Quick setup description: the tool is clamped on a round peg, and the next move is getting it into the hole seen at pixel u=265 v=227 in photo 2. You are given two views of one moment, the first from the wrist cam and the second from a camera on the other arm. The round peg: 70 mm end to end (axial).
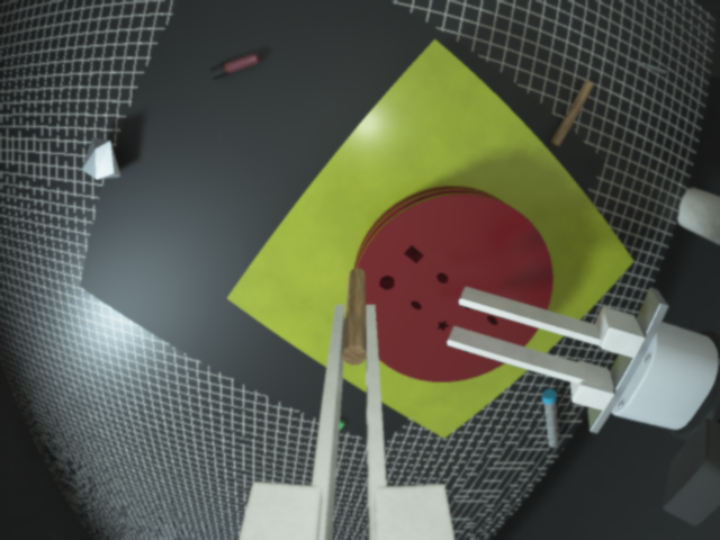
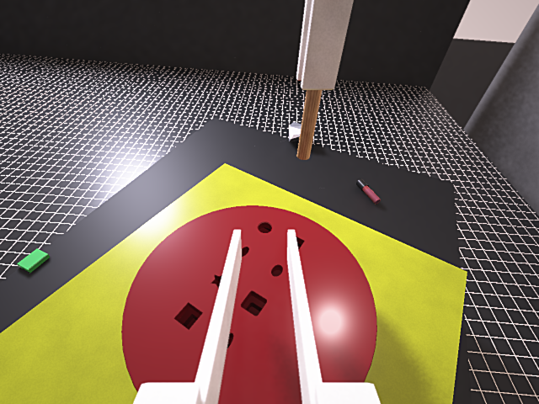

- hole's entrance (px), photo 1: (387, 283)
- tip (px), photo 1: (356, 275)
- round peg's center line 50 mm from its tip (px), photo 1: (355, 325)
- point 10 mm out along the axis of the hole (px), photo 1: (388, 289)
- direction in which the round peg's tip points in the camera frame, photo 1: [0.00, -0.37, 0.93]
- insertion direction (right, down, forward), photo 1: [0.01, -0.37, 0.93]
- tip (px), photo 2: (303, 156)
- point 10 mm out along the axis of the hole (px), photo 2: (265, 218)
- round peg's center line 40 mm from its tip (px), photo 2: (313, 97)
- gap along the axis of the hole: 48.5 mm
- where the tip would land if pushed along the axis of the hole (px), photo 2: (294, 207)
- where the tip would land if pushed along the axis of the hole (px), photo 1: (358, 245)
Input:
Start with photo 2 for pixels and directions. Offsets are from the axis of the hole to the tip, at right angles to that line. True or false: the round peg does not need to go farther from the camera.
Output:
True
